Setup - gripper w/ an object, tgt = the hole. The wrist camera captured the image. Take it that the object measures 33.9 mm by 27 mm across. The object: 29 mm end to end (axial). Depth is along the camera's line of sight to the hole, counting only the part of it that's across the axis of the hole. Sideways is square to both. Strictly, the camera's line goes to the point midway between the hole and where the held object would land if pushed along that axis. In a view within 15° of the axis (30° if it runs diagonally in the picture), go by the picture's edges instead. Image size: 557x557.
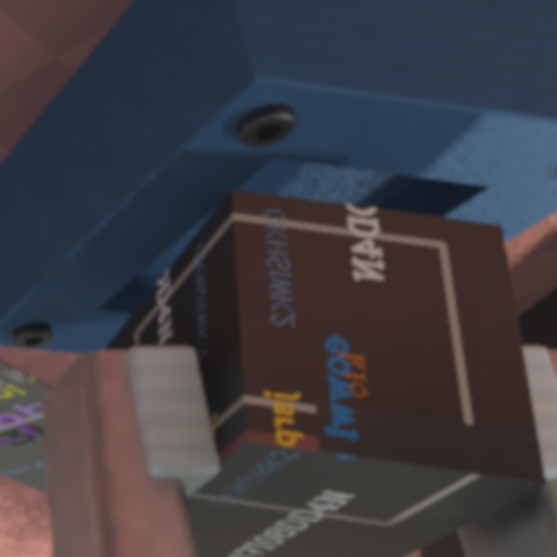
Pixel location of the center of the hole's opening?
(274, 254)

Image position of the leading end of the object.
(279, 292)

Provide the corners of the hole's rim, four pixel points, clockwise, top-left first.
(95, 310), (274, 158), (490, 186), (275, 328)

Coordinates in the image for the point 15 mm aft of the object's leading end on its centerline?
(288, 407)

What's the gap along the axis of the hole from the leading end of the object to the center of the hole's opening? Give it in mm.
9.1 mm

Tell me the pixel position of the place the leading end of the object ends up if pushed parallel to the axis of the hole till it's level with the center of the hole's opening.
(263, 225)

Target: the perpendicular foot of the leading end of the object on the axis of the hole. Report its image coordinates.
(291, 318)

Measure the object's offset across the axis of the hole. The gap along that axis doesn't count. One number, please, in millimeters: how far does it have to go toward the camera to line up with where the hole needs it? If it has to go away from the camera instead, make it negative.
-7.9 mm

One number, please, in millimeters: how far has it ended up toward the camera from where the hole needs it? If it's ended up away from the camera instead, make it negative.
+7.9 mm

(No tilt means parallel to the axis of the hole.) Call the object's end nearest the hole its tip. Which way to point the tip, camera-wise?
Toward the camera.

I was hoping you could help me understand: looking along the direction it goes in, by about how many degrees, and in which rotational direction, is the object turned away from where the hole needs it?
11° counterclockwise

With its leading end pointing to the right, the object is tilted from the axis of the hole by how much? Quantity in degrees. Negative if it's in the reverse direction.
7
